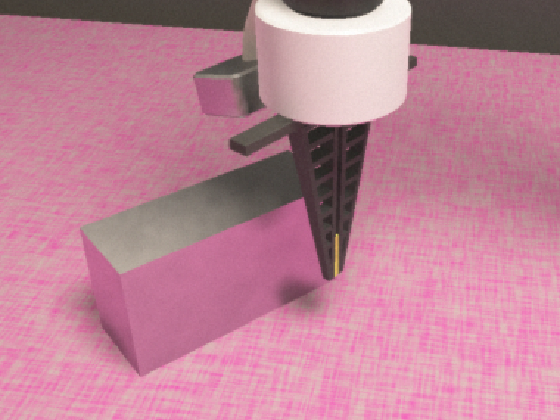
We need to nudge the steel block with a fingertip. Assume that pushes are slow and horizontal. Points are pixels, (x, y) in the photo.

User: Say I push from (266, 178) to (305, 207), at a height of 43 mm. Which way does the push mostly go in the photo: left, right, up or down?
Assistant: right

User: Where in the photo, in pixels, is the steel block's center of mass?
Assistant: (219, 255)

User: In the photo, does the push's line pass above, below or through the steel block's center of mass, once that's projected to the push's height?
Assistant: Above it

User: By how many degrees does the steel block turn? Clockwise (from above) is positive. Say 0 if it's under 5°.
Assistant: 18
